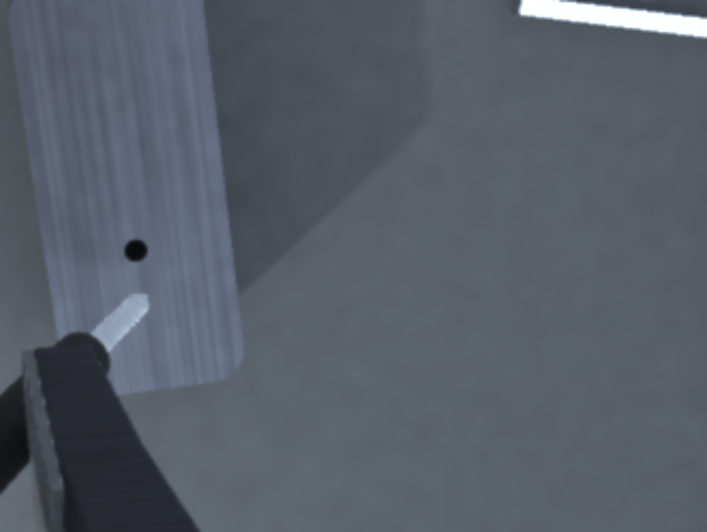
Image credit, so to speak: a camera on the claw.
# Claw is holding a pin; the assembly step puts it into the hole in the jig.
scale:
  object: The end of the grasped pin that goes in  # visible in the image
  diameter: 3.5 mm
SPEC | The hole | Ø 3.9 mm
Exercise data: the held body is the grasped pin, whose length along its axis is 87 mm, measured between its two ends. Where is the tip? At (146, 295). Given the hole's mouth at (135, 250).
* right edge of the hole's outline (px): (147, 248)
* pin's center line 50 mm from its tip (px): (39, 402)
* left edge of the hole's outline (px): (123, 252)
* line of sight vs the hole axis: 19°
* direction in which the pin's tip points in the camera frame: [0.35, -0.17, 0.92]
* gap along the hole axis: 11.0 mm
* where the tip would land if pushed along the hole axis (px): (141, 271)
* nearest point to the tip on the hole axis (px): (140, 274)
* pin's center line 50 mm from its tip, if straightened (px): (176, 446)
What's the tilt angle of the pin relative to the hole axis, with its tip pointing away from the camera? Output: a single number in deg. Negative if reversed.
9
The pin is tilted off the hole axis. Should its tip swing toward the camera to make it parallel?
yes
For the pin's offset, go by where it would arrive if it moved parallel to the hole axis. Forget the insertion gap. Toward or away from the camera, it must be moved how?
Toward the camera
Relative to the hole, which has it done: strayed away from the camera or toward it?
away
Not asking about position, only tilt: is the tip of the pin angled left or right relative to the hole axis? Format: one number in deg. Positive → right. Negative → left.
17
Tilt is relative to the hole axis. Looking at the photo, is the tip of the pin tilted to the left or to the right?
To the right.
